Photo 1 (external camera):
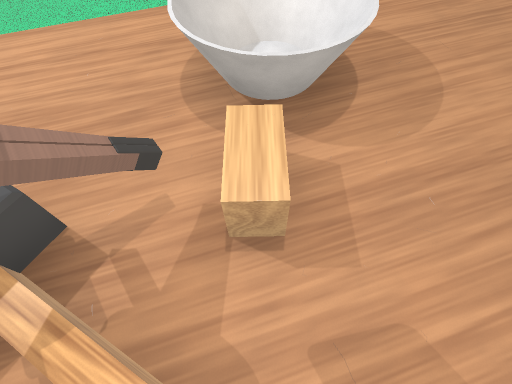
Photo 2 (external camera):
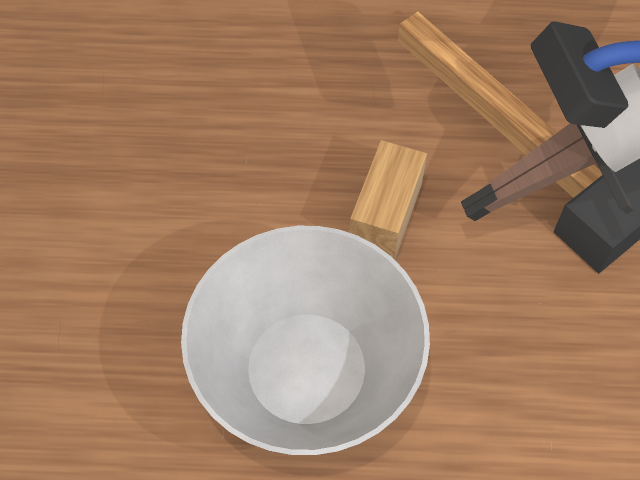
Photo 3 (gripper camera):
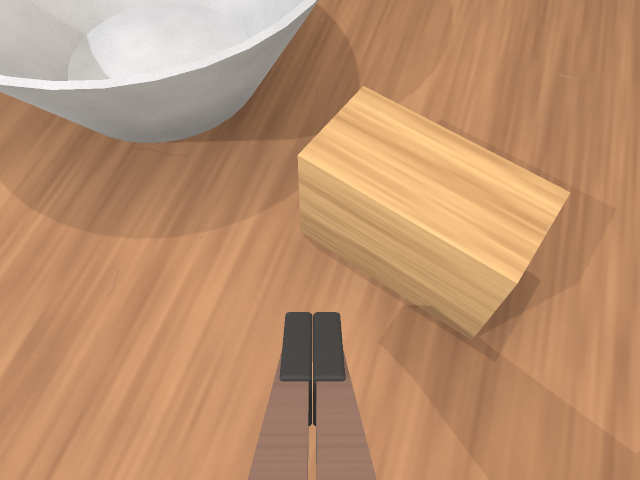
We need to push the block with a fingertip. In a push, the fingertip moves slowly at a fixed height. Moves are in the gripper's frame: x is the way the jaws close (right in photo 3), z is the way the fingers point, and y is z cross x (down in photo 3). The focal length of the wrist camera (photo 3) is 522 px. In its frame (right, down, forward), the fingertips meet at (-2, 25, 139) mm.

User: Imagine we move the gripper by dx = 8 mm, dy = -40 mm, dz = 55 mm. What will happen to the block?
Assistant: It slides, and turns clockwise by about 25° (seen from above).
